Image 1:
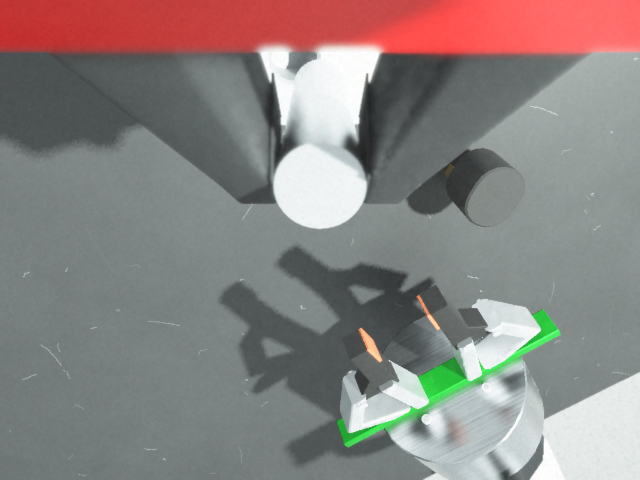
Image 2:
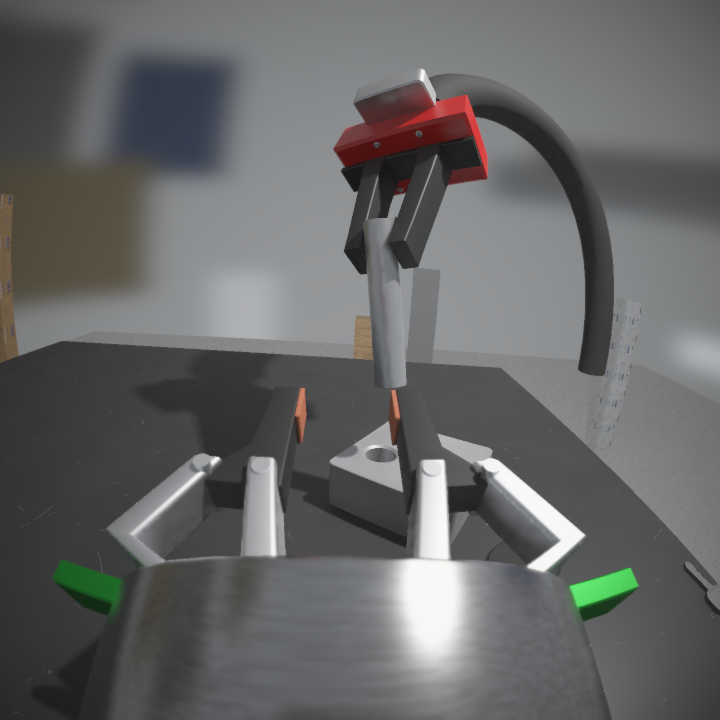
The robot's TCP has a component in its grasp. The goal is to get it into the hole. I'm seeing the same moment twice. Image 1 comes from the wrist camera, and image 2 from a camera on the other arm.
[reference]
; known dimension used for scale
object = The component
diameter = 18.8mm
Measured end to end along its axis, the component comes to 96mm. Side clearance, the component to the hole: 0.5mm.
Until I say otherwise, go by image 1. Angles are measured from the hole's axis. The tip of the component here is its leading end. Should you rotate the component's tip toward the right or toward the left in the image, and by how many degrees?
Toward the left, 10.5°

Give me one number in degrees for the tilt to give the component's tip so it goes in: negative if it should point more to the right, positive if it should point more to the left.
+10.5°

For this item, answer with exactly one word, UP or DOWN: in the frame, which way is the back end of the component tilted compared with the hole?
UP

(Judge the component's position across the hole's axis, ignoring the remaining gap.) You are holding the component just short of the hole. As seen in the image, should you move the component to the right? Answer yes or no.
No

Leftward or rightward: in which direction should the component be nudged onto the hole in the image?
Leftward
